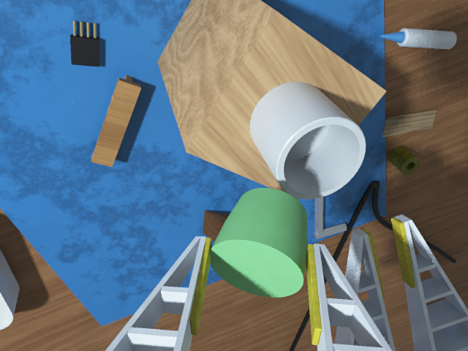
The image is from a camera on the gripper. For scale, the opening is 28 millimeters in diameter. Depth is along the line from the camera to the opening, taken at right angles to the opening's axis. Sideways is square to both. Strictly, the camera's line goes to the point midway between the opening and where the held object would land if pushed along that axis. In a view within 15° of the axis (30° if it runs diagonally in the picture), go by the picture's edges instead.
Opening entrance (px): (322, 161)
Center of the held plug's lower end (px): (272, 212)
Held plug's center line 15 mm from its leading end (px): (261, 248)
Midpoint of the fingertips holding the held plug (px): (258, 248)
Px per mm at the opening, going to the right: 3.0
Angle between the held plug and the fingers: 15°
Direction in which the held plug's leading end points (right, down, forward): [0.29, -0.68, 0.67]
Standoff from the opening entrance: 6.7 mm
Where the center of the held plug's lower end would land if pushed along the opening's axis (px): (265, 200)
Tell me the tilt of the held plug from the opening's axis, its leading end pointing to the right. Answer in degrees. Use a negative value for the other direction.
32
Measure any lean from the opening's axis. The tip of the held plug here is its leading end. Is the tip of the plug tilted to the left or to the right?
The tip is tilted to the right.
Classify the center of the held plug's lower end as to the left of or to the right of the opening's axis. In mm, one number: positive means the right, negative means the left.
-23.5
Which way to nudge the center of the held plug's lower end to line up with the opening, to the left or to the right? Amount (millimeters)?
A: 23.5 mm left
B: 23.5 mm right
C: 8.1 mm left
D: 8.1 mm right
B
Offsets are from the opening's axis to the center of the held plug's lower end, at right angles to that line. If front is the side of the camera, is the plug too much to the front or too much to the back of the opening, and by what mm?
Too much to the back, 1.2 mm.
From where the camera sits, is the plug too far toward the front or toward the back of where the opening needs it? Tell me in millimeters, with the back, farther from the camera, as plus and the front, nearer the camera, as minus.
+1.2 mm
